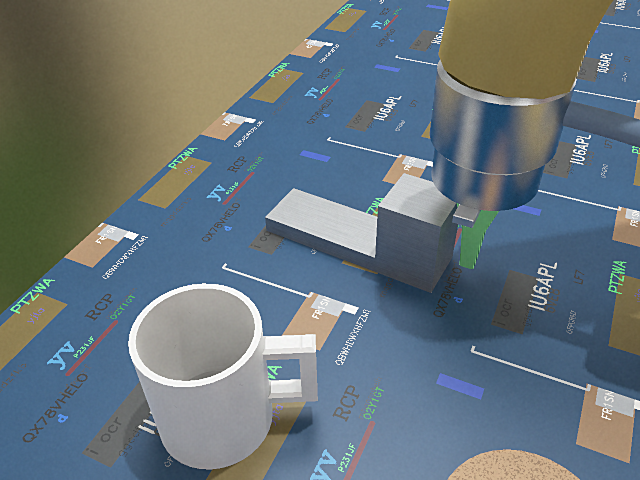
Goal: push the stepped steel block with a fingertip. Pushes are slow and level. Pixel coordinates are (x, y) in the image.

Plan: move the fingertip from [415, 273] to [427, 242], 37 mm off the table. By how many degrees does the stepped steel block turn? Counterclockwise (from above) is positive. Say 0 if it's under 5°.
10
